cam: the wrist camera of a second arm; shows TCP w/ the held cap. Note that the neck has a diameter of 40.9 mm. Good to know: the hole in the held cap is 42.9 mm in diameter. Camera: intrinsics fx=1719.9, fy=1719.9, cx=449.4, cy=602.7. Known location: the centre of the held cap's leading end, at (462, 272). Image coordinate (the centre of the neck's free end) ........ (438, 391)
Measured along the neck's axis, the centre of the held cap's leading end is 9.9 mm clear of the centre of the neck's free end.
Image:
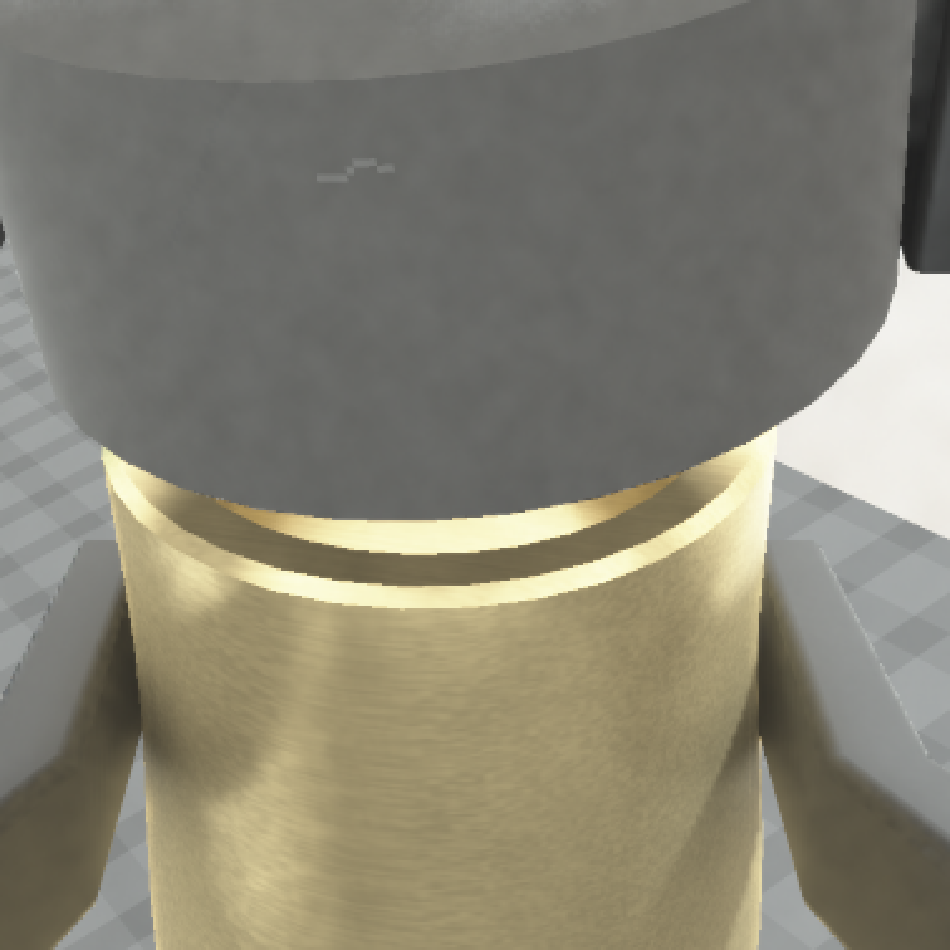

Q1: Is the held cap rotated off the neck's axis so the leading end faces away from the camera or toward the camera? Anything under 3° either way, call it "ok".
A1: ok
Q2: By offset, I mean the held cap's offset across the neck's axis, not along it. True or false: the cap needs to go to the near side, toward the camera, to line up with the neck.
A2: False
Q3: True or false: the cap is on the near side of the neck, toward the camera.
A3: True
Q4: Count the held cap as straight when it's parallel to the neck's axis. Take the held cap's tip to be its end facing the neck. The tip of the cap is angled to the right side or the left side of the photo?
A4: It is angled to the right side.
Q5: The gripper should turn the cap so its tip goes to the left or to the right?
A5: So the tip goes to the left.
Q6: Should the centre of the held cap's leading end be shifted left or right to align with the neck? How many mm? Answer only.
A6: left, 1.7 mm
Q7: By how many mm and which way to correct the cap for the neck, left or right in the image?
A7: 1.7 mm left
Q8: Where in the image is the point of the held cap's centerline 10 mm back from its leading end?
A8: (444, 100)
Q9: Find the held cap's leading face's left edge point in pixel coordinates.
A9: (49, 313)
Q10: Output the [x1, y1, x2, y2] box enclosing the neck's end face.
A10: [113, 247, 764, 585]
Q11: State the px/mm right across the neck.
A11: 16.5
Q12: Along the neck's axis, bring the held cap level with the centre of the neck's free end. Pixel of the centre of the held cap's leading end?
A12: (466, 425)
